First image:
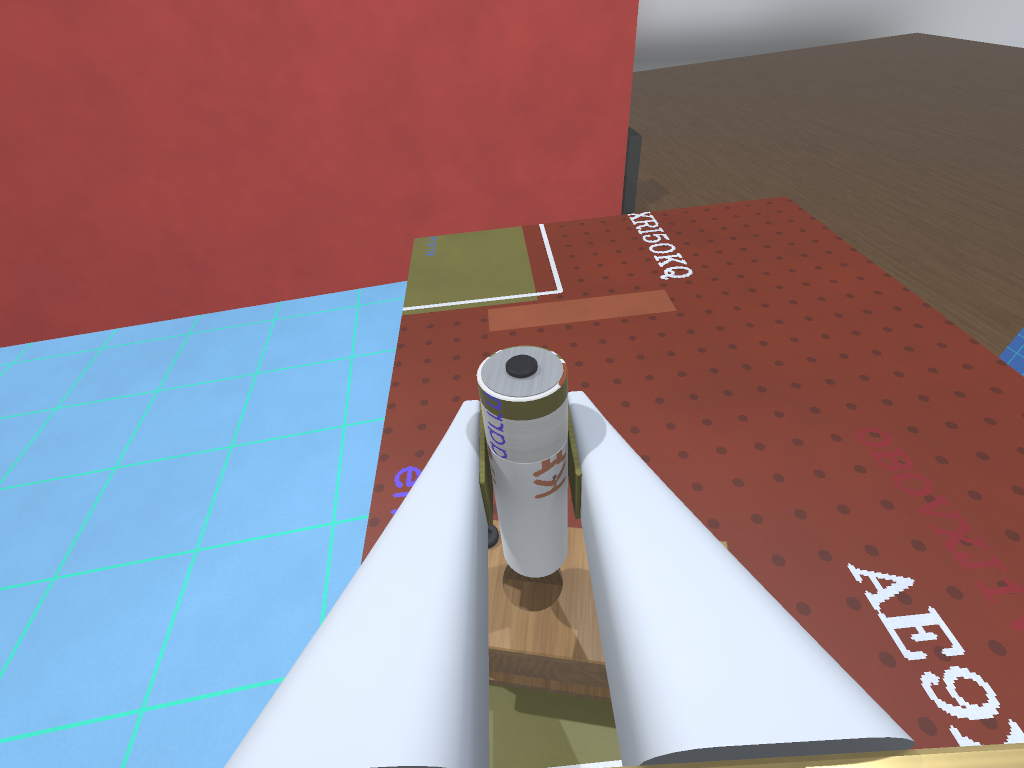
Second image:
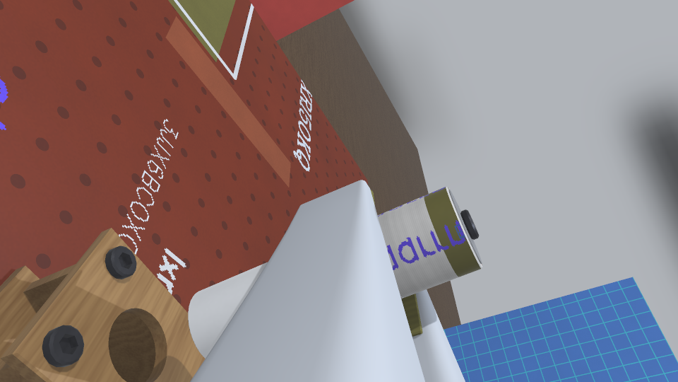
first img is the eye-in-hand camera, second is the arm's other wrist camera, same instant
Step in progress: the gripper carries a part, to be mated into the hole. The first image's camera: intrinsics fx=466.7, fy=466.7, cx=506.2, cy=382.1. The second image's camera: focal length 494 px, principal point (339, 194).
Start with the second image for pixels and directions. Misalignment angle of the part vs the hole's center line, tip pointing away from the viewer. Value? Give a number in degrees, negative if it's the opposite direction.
-3.3
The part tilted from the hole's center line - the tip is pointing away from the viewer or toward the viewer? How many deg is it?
toward, 3.3 degrees
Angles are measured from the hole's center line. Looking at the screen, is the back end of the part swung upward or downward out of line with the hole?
upward
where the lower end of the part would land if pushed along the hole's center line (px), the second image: (144, 349)
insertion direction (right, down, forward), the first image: [0.09, 0.73, 0.68]
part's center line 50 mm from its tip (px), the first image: (521, 369)
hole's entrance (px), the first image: (532, 580)
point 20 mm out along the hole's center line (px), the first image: (528, 540)
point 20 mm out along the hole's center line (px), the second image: (223, 318)
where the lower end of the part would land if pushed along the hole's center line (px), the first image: (538, 580)
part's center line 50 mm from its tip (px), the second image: (465, 226)
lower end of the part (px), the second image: (211, 327)
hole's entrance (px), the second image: (139, 345)
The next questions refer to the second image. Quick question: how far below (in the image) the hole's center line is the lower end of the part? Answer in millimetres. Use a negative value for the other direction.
1
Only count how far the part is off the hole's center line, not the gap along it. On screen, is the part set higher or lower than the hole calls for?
lower
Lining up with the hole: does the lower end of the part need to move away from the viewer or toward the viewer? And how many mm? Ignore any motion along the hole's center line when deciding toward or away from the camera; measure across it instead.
toward, 1 mm
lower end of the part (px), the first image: (535, 548)
